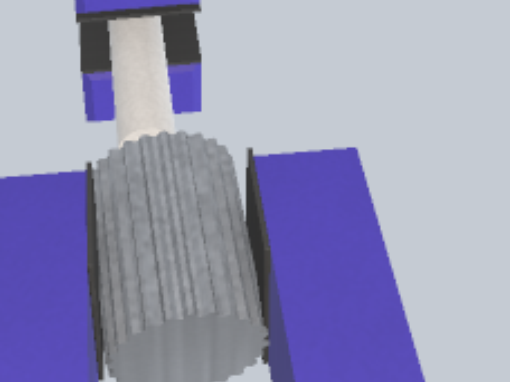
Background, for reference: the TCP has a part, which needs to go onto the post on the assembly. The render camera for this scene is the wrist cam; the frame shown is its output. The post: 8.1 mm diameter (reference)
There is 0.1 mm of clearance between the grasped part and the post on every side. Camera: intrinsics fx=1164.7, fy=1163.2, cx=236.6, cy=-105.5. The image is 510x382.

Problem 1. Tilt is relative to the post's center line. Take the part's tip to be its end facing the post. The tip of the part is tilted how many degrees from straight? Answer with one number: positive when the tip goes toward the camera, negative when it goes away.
+7°
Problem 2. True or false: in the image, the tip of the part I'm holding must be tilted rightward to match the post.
True
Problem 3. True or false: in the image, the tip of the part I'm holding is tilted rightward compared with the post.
False
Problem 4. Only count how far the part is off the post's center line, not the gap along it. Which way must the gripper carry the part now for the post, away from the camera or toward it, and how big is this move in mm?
Away from the camera, 9 mm.
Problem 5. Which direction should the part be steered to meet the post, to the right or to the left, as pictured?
It should be steered to the left.
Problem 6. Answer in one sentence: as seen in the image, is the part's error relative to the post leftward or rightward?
Its error is rightward.
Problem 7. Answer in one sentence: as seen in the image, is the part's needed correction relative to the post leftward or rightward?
Its needed correction is leftward.
